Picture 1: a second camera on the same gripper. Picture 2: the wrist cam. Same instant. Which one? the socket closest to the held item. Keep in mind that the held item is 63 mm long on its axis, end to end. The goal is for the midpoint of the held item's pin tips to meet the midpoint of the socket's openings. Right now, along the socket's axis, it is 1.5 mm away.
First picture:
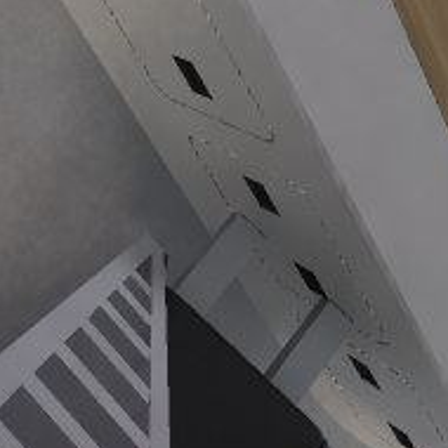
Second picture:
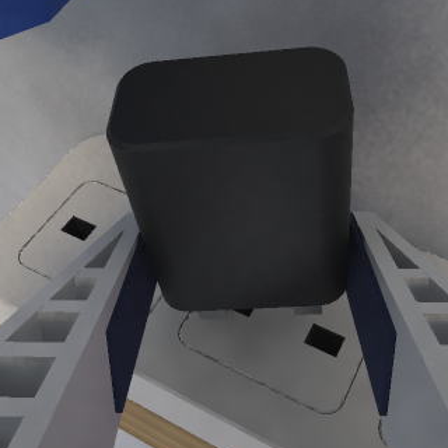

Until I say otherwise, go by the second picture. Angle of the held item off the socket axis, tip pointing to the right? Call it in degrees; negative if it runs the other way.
+5.6
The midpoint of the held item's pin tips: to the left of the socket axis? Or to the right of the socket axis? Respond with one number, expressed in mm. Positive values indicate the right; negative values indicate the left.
-5.0
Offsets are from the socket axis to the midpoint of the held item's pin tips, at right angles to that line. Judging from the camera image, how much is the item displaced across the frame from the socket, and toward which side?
5.0 mm toward the left
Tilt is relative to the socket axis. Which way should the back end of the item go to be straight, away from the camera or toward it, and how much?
Toward the camera, 2.5 degrees.
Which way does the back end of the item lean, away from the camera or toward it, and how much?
Away from the camera, 2.5 degrees.
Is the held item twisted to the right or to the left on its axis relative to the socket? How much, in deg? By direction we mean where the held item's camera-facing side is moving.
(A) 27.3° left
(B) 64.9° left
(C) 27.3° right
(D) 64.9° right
C
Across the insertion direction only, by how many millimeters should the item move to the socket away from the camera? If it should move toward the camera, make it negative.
-1.4 mm
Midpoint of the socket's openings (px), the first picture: (286, 239)
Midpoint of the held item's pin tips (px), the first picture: (295, 266)
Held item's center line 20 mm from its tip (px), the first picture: (220, 363)
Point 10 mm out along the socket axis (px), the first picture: (247, 282)
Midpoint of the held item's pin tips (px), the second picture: (260, 310)
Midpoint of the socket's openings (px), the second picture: (281, 320)
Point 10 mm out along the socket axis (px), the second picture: (282, 298)
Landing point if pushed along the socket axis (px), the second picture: (260, 313)
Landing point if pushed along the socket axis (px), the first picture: (300, 260)
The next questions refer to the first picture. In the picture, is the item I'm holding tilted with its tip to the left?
Yes
